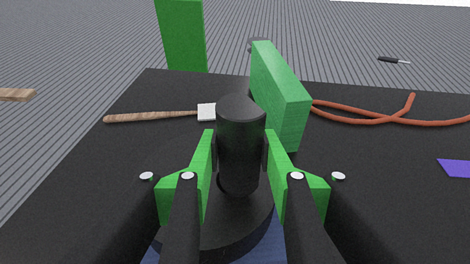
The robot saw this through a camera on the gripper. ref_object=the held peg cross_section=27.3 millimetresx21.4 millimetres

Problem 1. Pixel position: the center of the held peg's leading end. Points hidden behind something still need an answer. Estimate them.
[239, 179]
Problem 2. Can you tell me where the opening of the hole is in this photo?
[237, 178]
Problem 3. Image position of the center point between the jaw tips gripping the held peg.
[238, 142]
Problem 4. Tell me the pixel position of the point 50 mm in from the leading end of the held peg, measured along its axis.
[241, 120]
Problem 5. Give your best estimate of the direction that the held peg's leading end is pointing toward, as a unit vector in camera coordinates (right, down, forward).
[0.00, 0.77, 0.63]
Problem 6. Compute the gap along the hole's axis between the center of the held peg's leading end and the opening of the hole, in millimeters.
7.3 mm
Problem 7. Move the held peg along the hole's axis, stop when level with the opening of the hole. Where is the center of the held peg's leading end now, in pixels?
[239, 185]
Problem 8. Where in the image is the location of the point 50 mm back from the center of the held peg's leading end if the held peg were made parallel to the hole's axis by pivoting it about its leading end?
[241, 120]
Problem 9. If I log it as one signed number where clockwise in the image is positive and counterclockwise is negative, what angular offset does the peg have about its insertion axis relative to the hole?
-21°
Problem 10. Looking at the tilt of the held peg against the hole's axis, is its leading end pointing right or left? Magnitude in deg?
0°
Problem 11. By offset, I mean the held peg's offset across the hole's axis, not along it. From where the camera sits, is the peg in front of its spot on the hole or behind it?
in front
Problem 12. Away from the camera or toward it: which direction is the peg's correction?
Away from the camera.
